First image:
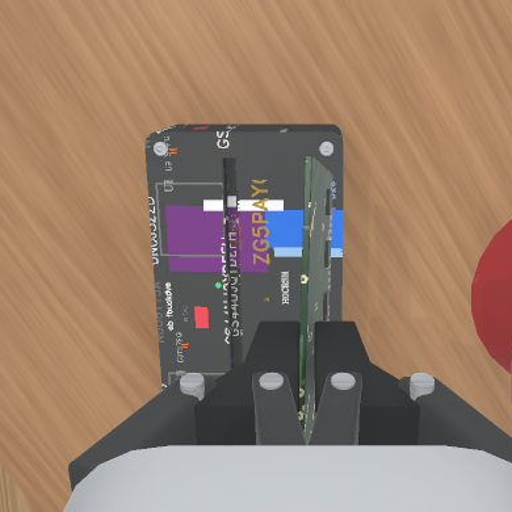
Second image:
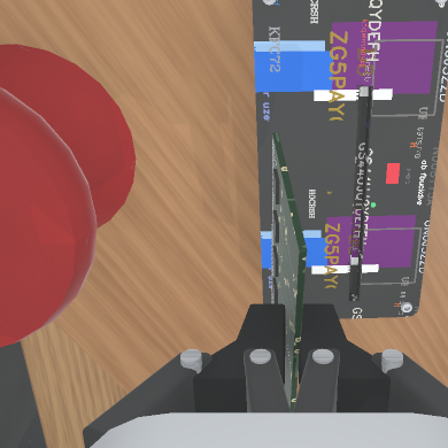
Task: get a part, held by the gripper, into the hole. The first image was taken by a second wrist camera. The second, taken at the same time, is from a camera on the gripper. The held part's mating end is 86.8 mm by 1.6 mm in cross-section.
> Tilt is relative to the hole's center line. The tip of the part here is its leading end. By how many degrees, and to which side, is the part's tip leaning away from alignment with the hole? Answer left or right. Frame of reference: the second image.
3.2 degrees, left
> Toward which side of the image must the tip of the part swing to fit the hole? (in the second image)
Right
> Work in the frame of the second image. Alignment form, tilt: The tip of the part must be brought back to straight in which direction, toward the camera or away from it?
The tip must be brought back 17.2° away from the camera.
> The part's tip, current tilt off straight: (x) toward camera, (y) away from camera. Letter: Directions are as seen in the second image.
x
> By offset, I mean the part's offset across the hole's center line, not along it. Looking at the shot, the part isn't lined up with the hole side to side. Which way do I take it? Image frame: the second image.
Right
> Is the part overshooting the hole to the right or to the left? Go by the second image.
left
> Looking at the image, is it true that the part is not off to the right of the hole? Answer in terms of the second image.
Yes
